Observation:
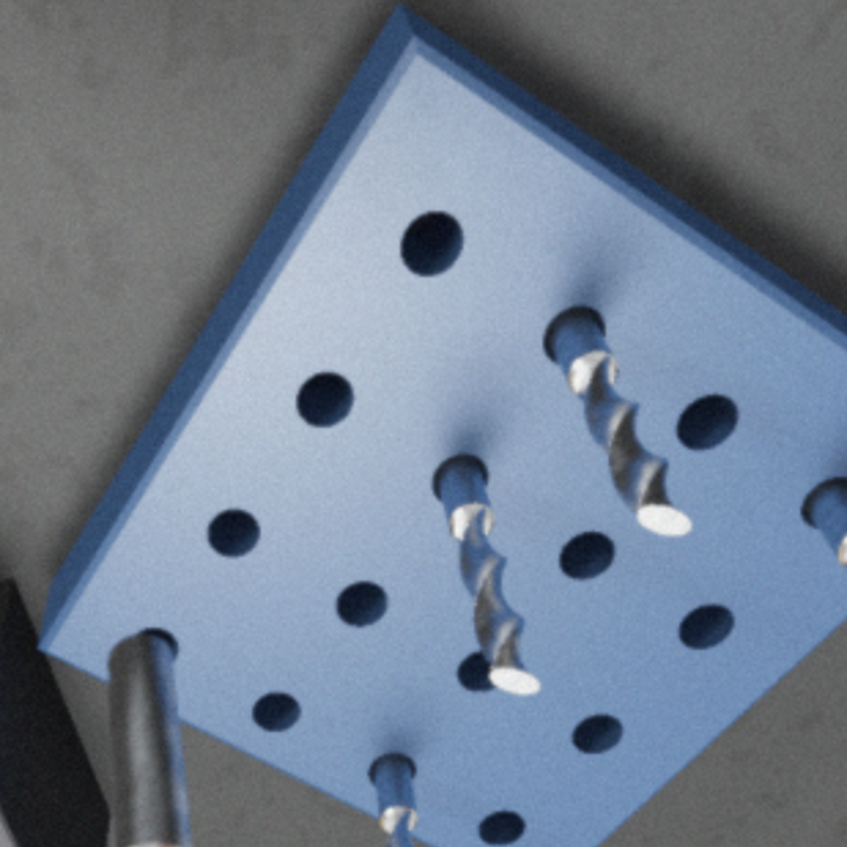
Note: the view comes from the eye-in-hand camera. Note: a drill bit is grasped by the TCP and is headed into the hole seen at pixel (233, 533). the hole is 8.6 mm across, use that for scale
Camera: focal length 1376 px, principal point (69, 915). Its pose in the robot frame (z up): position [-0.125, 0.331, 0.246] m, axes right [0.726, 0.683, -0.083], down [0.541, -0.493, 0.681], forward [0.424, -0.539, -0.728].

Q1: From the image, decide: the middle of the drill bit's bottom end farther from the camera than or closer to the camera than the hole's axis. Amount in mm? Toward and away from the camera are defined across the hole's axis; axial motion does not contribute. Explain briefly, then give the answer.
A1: Leading end at (139, 658), hole at (233, 533)
Gap along the axis ≈ 87.4 mm
Pushed straight in, it lands at (167, 331)
Its miss has a component of 201.9 px closer to the camera
Scale that way ≈ 6.33 px/mm
Offset = 201.9 / 6.33 = 31.9 mm
Answer: closer, 31.9 mm

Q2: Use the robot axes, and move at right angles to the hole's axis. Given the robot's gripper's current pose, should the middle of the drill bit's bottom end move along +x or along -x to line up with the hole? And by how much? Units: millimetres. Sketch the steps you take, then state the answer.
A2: Move right ≈ 11.0 mm, along [0.70, 0.71, 0.00]
Move farther from the camera ≈ 31.9 mm, along [0.71, -0.70, 0.00]
x: 11.0 × 0.7 + 31.9 × 0.71 = 30.3 mm
Answer: +x, 30.3 mm

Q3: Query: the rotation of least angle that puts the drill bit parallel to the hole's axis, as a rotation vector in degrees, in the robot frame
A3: [4, -3, 0]

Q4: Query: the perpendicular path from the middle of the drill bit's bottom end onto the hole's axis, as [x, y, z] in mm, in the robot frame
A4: [30.4, -14.6, 0.0]

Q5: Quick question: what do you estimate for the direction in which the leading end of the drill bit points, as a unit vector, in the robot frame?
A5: [-0.05, -0.06, -1.00]

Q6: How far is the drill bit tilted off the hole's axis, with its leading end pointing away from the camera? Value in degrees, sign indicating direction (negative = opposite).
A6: 0

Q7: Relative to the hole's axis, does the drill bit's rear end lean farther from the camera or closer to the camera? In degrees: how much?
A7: 0°

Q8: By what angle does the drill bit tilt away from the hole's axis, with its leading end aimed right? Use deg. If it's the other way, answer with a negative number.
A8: -5

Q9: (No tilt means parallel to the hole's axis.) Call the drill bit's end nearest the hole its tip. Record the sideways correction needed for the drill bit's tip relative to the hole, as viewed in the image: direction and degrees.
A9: Right, 5°

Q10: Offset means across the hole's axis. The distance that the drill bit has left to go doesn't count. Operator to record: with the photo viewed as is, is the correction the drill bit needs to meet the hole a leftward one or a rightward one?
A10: Rightward
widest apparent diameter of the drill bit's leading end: 52 px
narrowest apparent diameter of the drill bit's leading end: 45 px
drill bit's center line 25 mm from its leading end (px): (150, 815)
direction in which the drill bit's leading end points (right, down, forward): [0.00, -0.68, 0.74]
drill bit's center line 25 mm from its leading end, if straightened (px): (126, 817)
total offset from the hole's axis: 33.7 mm
